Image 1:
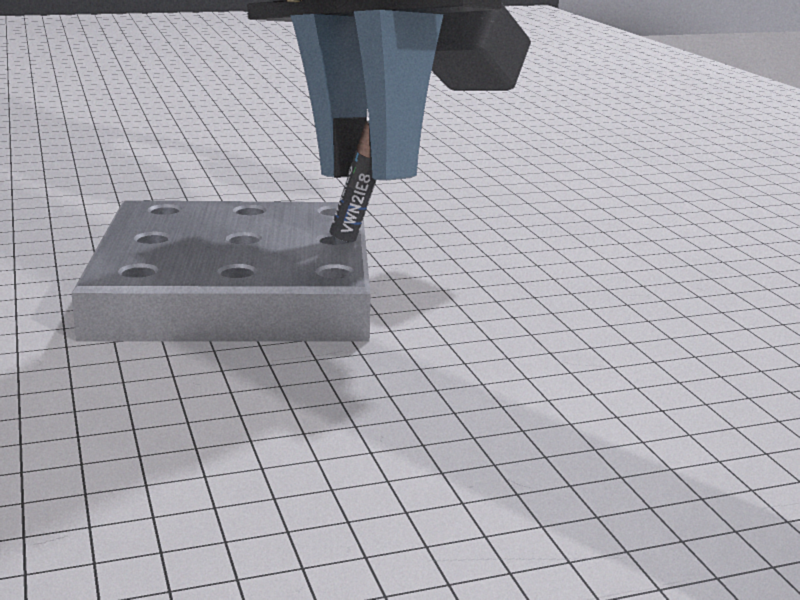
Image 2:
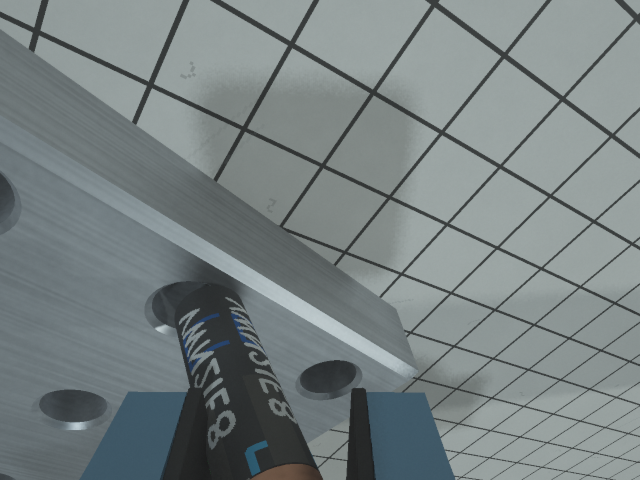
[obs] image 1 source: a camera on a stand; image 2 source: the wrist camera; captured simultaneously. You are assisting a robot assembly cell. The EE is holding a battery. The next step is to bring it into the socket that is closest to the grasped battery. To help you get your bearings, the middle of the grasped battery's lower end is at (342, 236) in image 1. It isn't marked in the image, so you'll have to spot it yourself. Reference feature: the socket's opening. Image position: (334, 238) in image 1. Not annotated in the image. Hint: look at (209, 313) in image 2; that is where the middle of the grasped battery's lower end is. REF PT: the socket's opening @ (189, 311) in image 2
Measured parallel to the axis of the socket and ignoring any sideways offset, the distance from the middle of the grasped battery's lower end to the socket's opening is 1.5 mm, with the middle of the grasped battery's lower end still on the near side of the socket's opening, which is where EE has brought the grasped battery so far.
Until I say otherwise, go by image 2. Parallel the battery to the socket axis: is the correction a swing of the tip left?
No
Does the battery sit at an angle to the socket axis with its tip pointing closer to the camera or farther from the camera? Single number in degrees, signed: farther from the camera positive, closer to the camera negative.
13
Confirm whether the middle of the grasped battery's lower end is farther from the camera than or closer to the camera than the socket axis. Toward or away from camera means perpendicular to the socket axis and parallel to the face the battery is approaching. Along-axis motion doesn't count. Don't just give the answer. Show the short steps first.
Image 2: tip at (209, 313), socket at (189, 311)
Image 1: tip at (342, 236), socket at (334, 238)
Let g be the gap along the axis, d the offset away from image 2's camera, and s the offset to the right in image 2
s ≈ 3.1 mm
In image 2 it looks 0.2 mm out along the axis: 0.74 g + 0.67 d - 0.02 s = 0.2
In image 1 it looks 0.9 mm out along the axis: 0.94 g - 0.2 d - 0.27 s = 0.9
Solving: g = 1.6 mm, d = -1.3 mm
=> Closer
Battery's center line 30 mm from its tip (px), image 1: (367, 161)
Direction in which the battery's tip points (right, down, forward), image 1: [-0.32, 0.87, 0.37]
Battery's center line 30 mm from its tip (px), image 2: (265, 477)
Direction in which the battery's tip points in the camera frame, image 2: [-0.38, -0.45, 0.81]
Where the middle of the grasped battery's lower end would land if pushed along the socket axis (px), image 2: (209, 305)
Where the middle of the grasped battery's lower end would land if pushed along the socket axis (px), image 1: (342, 240)
